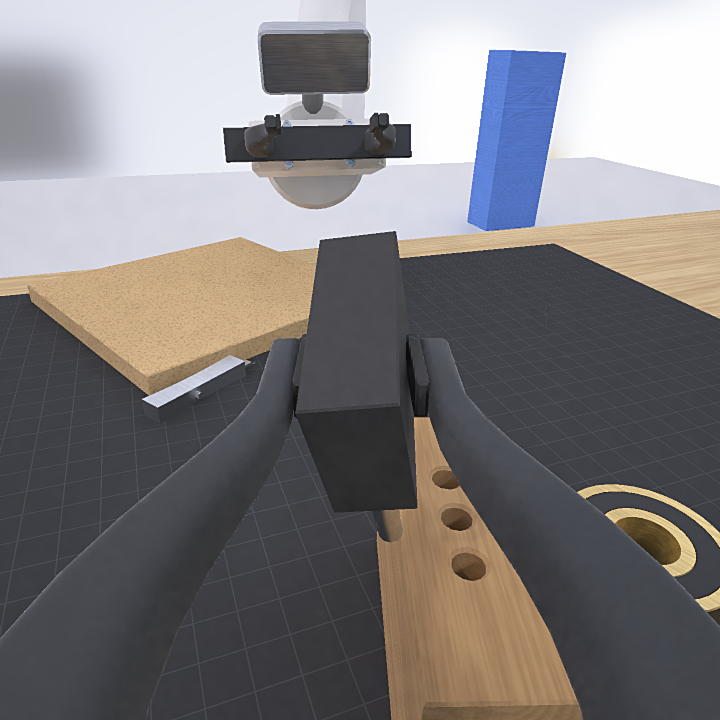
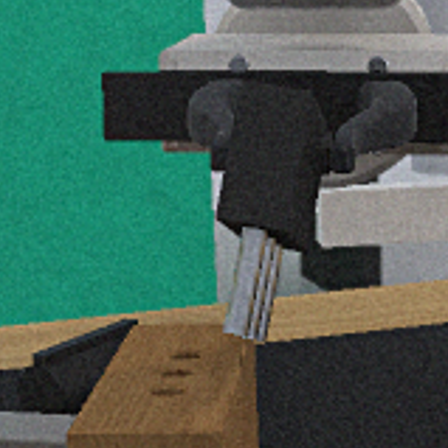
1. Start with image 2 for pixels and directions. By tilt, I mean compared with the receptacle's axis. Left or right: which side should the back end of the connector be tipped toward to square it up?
Left
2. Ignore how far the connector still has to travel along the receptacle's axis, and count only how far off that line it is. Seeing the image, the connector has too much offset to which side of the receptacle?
The right
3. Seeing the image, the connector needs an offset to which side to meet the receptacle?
The left
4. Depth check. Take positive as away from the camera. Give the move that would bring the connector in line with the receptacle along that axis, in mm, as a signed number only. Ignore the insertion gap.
+5.4
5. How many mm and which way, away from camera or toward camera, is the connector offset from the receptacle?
5.4 mm toward the camera.
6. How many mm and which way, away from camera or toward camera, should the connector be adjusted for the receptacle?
5.4 mm away from the camera.
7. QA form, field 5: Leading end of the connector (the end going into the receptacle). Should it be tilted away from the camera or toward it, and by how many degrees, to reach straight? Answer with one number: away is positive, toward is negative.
15.8°
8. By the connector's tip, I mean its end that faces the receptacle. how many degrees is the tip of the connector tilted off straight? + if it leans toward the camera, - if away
+15.8°
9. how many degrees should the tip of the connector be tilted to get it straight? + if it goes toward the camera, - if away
-15.8°
